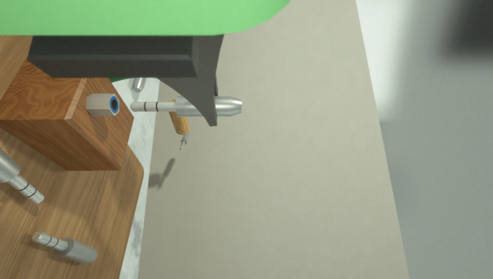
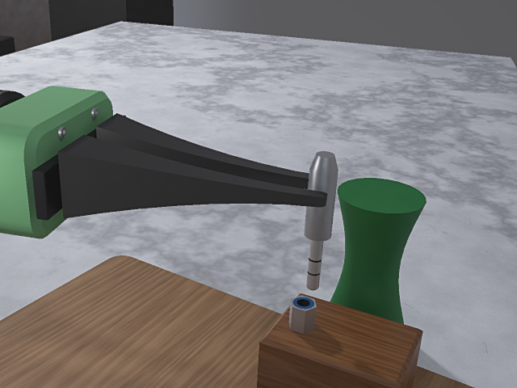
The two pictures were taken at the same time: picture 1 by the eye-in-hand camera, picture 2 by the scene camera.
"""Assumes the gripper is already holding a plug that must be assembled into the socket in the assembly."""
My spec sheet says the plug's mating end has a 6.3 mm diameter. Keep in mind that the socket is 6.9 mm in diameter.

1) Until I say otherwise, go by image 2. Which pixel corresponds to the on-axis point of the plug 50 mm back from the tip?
x=321, y=196
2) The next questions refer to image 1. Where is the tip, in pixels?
x=131, y=106
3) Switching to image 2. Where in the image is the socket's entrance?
x=303, y=302
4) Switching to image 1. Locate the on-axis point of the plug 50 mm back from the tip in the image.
x=209, y=106
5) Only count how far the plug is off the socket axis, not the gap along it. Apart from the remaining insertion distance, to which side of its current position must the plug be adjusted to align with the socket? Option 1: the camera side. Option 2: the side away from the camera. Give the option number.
1
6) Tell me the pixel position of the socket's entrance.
x=114, y=104
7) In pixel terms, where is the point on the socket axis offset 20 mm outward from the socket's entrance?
x=146, y=104
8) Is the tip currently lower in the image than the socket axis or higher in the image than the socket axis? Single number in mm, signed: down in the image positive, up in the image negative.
+1.4
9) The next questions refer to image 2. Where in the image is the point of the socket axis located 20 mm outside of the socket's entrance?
x=306, y=268
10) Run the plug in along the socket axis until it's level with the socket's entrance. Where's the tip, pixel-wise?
x=310, y=304
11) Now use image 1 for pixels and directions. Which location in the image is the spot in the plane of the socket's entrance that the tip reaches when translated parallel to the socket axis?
x=117, y=106
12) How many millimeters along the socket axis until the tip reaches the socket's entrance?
9.4 mm
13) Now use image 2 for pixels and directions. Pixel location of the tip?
x=312, y=288
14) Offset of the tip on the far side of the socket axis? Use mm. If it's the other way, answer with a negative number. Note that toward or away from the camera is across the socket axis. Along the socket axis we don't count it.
-0.2
